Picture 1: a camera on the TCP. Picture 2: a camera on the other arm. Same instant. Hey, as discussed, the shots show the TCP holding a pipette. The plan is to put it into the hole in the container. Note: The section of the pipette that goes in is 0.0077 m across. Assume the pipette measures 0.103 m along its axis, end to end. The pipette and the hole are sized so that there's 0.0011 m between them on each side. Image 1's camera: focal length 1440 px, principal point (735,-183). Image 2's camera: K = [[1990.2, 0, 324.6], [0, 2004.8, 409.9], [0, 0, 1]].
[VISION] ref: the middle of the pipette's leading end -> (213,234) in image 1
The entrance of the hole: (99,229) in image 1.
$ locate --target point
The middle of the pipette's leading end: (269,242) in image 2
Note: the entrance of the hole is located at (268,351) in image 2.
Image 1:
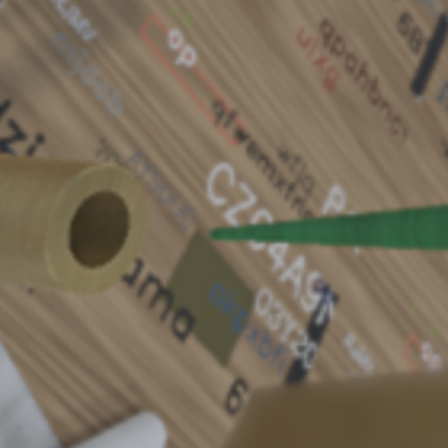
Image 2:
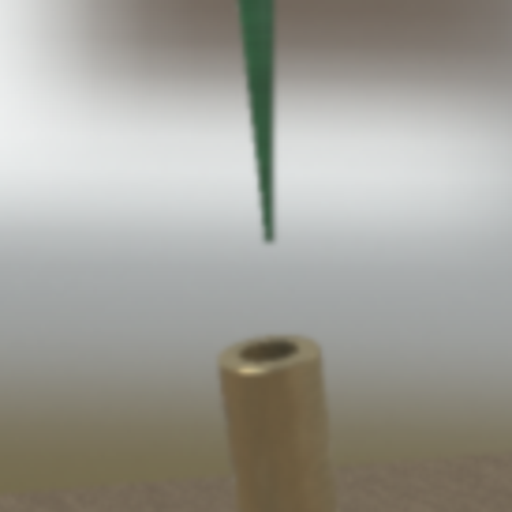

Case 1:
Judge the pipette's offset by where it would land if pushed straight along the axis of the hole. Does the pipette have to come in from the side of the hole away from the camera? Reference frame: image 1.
Yes
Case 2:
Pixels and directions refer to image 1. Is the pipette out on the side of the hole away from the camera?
Yes
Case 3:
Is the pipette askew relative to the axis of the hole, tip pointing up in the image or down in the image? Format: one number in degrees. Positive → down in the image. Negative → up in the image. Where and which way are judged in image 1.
+6.2
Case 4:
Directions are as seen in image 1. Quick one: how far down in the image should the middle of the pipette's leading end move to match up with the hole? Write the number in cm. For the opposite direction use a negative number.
+0.11
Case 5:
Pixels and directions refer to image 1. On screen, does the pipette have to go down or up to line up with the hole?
Down
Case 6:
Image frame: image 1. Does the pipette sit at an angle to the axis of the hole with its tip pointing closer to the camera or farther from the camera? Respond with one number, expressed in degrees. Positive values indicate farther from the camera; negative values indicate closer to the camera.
-0.5
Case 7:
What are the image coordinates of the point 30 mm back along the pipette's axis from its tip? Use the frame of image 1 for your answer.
(406,228)
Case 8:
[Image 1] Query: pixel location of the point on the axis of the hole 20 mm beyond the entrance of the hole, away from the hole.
(213,242)
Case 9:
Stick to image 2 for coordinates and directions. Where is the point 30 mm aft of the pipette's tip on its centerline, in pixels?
(258,50)
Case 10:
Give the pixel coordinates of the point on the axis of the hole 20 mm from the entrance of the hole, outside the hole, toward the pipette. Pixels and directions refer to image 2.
(254,231)
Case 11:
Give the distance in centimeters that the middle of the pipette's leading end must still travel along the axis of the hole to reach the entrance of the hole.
1.80 cm
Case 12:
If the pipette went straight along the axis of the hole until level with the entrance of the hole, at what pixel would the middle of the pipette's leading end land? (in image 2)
(282,350)
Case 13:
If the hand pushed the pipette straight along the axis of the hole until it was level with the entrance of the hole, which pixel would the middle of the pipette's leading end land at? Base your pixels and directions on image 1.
(112,222)
